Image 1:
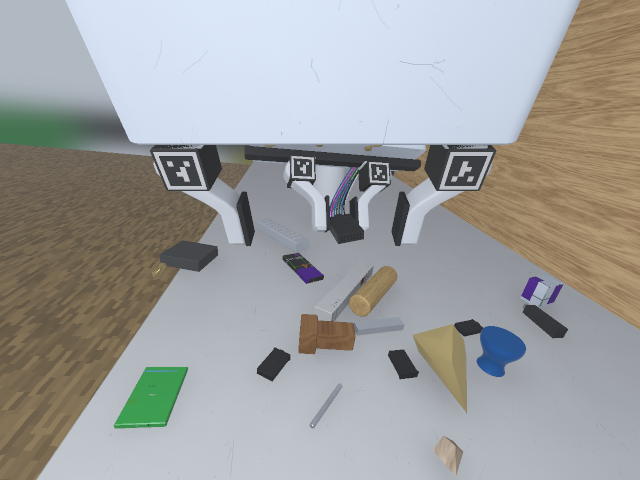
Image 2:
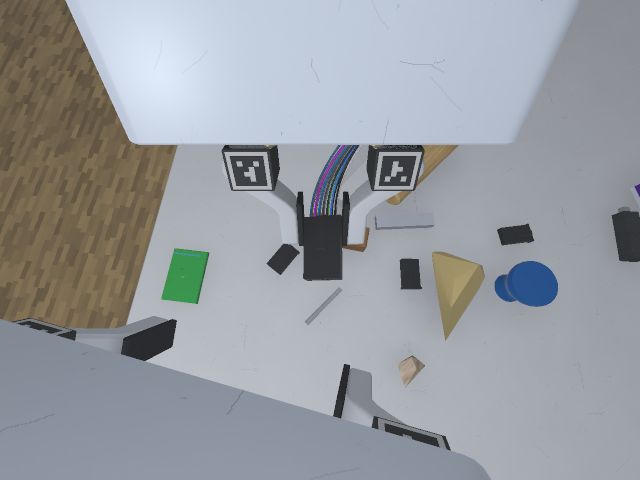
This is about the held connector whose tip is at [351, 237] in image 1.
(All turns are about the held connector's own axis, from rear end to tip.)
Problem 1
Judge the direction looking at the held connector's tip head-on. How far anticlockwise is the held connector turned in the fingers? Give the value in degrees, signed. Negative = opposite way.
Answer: 12
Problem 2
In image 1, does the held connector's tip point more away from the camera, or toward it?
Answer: Toward
